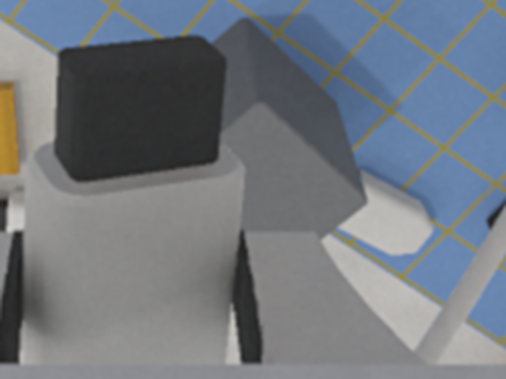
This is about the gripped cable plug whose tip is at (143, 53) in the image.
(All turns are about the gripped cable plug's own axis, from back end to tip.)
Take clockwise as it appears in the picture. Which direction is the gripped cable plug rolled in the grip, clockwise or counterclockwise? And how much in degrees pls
counterclockwise, 21°
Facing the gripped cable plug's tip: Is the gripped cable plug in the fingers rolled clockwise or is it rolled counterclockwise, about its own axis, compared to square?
counterclockwise
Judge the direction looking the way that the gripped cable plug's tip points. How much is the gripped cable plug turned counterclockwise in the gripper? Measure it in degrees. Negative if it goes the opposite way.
-21
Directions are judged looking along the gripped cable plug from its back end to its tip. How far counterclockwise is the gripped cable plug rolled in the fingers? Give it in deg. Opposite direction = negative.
-21
